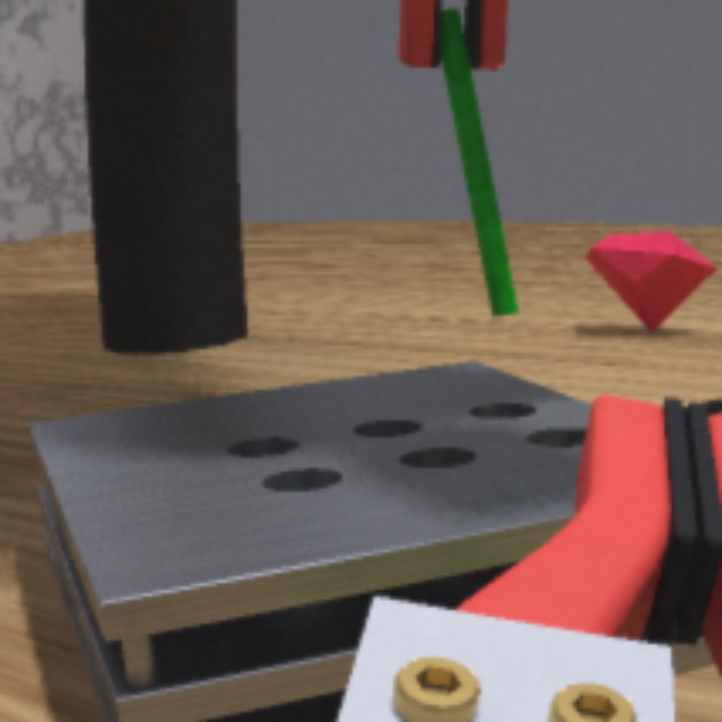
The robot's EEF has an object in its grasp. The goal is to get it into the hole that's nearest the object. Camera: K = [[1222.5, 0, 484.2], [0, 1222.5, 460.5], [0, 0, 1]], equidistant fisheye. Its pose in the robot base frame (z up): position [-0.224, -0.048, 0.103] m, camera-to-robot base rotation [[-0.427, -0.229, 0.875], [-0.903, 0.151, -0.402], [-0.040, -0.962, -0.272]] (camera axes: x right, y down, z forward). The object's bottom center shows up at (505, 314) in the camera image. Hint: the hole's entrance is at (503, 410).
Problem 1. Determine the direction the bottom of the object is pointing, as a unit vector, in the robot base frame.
[-0.14, -0.10, -0.98]
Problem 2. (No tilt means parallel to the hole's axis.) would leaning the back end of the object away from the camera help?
no
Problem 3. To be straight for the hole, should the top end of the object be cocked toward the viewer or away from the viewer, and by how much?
Toward the viewer, 5°
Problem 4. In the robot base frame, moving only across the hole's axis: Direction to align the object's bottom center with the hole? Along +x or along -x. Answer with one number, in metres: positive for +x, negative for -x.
+0.0038
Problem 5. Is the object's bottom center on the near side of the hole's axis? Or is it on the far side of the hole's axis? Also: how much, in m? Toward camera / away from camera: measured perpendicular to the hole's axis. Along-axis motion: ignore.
Can't tell exactly from this view: probably between 0.0100 m to the near side and 0.0050 m to the far side. A closer look or another angle would help.
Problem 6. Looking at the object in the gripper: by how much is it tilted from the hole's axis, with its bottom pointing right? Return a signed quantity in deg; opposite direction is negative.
+9
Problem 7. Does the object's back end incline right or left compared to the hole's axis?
Left
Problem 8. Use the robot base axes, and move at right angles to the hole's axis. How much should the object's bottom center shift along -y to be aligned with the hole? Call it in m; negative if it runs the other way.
+0.0003
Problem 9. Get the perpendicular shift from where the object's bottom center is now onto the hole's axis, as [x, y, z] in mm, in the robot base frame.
[3.8, -0.3, 0.0]
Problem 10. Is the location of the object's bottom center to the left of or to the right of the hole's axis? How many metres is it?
Right, 0.0014 m
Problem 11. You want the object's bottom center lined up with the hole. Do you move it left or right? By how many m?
Left, 0.0014 m
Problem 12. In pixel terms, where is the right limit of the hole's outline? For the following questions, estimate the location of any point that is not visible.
(537, 409)
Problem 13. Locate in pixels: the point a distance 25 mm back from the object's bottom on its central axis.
(484, 206)
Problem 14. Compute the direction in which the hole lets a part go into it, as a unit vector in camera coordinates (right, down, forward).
[0.04, 0.96, 0.27]
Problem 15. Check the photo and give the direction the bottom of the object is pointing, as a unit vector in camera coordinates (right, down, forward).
[0.19, 0.96, 0.18]
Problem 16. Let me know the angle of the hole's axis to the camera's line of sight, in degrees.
77°
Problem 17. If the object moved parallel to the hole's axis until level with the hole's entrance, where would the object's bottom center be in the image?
(509, 414)
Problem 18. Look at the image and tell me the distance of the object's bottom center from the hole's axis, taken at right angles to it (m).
0.0038 m
